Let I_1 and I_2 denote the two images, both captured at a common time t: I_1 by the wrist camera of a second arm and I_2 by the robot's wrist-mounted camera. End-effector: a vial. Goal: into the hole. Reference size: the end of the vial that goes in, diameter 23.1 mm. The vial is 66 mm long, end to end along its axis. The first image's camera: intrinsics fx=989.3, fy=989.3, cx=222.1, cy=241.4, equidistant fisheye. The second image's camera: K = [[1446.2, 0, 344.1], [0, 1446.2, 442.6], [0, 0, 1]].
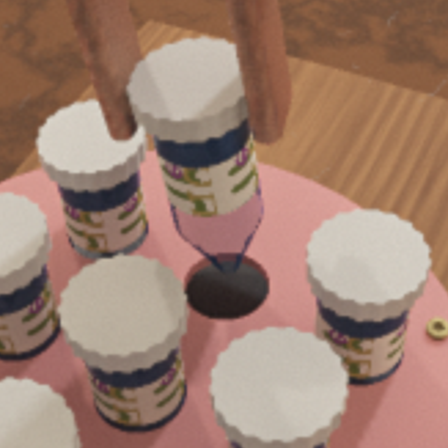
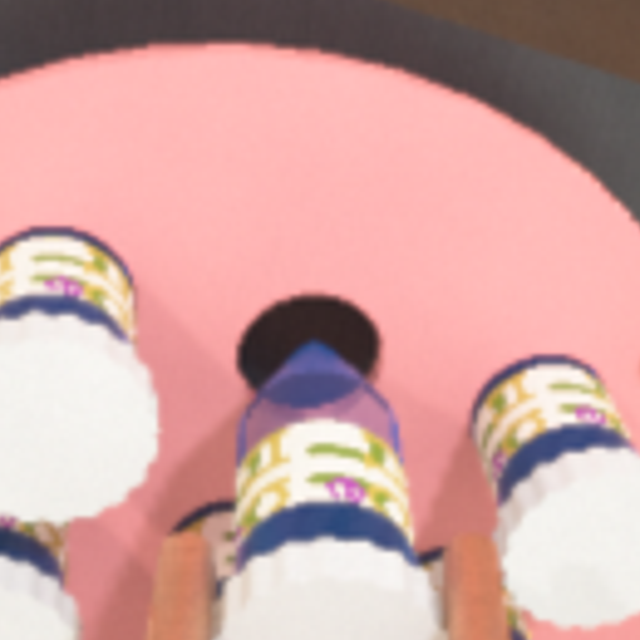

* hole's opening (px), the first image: (226,285)
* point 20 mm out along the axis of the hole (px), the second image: (325,429)
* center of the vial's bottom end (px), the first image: (228,265)
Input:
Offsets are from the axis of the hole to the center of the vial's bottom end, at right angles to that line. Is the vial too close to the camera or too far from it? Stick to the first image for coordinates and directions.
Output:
Too far
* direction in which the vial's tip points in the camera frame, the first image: [0.13, 0.65, 0.75]
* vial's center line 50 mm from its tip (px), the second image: (325,576)
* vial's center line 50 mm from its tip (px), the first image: (201,129)
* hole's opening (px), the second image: (310,359)
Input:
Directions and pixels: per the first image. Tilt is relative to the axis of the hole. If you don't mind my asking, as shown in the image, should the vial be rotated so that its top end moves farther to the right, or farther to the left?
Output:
Its top end should move 5° farther to the right.
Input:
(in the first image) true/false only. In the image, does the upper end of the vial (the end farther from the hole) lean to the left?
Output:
true
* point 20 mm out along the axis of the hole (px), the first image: (223,236)
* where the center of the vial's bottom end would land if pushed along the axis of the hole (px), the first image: (229,277)
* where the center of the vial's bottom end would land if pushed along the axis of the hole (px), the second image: (310,342)
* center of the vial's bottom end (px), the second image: (314,358)
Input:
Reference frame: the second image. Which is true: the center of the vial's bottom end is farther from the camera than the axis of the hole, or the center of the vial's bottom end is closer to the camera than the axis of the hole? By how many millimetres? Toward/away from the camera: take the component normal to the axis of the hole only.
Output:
closer, 3.0 mm
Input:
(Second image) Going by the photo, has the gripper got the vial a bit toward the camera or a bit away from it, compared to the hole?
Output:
A bit toward the camera, 3.0 mm.
